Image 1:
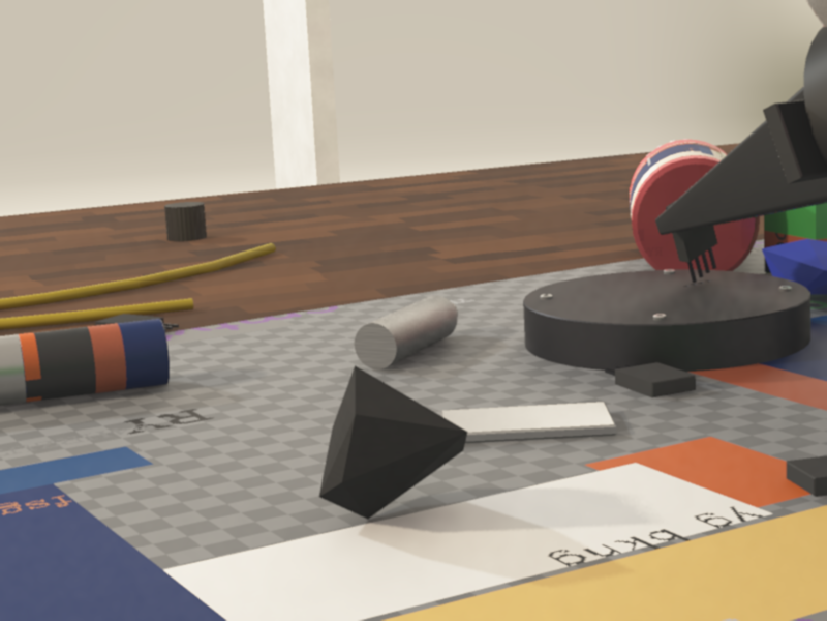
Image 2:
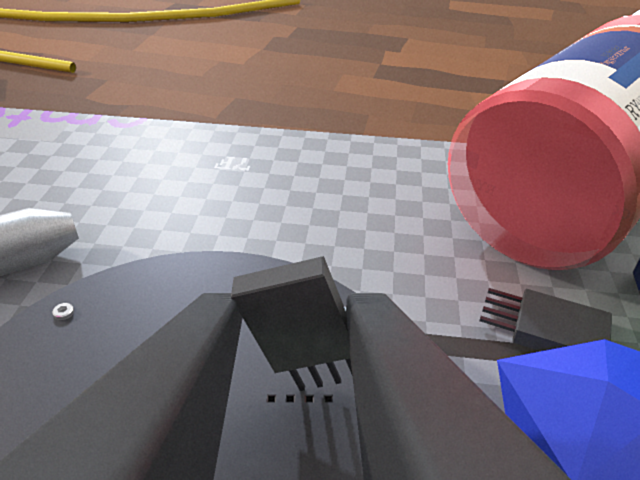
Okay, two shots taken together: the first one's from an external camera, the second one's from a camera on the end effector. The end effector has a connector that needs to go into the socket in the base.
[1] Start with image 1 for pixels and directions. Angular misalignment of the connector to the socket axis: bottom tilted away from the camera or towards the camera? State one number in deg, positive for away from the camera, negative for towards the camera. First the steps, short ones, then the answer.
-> If it were straight, the connector would be seen about 80° from end-on
It's seen about 67° from end-on
Its back end leans 80 - 67 = 13° towards the camera, so its bottom points away from the camera
=> 13
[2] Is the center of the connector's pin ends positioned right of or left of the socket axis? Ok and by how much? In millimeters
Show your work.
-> Bottom at (704, 274), socket at (697, 283)
Gap along the axis ≈ 1.9 mm
Pushed straight in, it lands at (704, 280)
Its miss has a component of 6.9 px right
Scale that way ≈ 2.97 px/mm
Offset = 6.9 / 2.97 = 2.3 mm
=> right, 2.3 mm
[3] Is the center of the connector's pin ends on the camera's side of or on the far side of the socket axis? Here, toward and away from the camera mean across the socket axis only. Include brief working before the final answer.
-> Image 1: bottom at (704, 274), socket at (697, 283)
Image 2: bottom at (329, 383), socket at (299, 398)
Let g be the gap along the axis, d the offset away from image 1's camera, and s the offset to the right in image 1
s ≈ 2.3 mm
In image 1 it looks 2.9 mm out along the axis: 0.98 g + 0.18 d = 2.9
In image 2 it looks 5.5 mm across the axis (right is positive): 0.73 d + 0.68 s = 5.5
Solving: g = 2.0 mm, d = 5.4 mm
=> far side
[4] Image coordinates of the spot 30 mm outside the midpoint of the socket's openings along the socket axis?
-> (696, 195)
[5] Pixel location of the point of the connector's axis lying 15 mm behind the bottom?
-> (694, 235)
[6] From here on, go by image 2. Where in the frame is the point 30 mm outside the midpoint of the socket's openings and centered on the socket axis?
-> (299, 282)
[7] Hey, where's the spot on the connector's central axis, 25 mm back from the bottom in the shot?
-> (285, 293)
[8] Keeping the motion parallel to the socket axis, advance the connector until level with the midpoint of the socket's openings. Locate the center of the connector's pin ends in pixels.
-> (329, 389)
